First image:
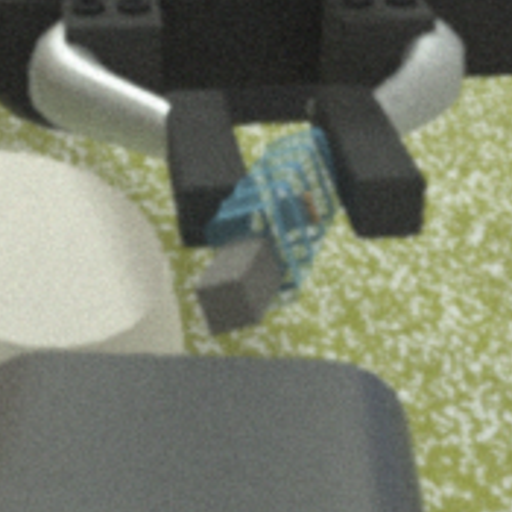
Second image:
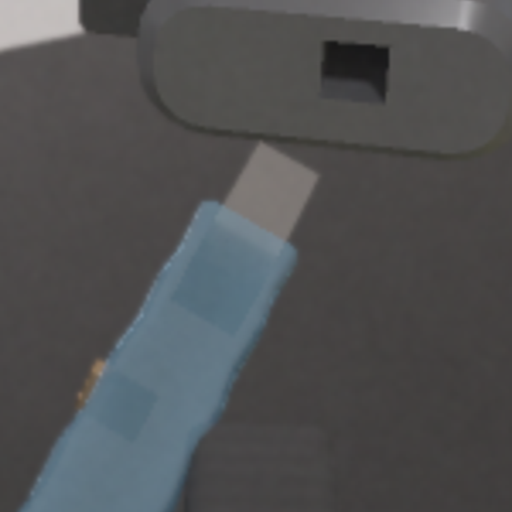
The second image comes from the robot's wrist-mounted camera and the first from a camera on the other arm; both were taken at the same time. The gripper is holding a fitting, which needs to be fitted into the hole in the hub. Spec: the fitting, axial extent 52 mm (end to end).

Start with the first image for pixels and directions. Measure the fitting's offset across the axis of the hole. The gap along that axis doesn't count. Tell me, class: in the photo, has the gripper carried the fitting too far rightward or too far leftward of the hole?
It has carried it too far rightward.

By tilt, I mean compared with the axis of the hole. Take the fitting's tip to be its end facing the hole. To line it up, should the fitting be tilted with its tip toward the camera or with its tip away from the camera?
Tilt it 4° with its tip away from the camera.

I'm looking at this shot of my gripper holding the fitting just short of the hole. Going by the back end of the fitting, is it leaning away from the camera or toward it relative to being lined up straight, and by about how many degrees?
Away from the camera, 4°

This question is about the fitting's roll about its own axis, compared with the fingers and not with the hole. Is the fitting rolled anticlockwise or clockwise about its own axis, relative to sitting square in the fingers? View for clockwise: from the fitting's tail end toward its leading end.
clockwise

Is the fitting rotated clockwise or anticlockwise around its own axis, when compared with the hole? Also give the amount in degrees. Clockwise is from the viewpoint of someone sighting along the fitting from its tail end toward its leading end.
clockwise, 21 degrees

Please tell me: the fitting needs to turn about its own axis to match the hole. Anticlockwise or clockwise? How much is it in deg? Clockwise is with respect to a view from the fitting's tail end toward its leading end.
anticlockwise, 21 degrees

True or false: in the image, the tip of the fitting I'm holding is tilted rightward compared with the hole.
False

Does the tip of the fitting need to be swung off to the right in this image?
Yes.
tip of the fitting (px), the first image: (225,307)
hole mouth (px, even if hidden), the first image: (159,420)
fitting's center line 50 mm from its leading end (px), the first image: (305,174)
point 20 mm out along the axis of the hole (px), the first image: (176,313)
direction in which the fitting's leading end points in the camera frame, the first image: [-0.23, 0.22, -0.95]
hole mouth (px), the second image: (354,72)
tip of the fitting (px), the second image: (278,179)
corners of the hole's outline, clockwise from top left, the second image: (322,40), (390,46), (385,105), (319,98)
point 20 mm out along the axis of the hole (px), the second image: (339,177)
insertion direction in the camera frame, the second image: [0.20, -0.38, 0.90]
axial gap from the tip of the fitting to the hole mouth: 21.6 mm
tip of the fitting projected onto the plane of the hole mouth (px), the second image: (302,67)
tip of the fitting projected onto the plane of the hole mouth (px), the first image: (217,421)
